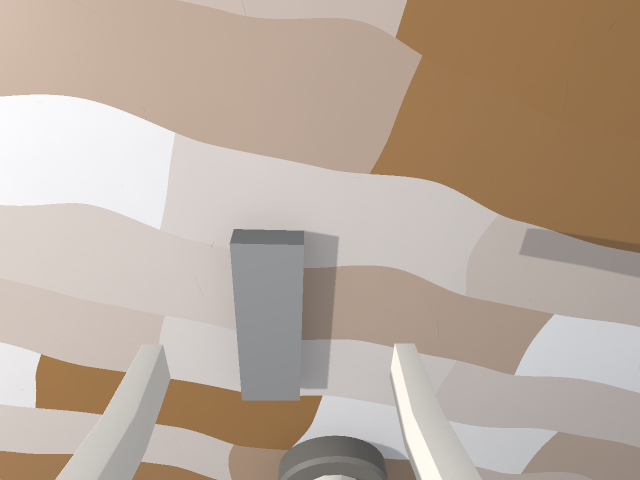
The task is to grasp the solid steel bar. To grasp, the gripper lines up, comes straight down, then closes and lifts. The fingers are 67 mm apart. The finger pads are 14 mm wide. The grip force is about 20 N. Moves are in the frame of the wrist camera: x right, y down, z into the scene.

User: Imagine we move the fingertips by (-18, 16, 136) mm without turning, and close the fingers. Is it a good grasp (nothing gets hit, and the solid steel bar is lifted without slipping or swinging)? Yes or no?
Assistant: Yes
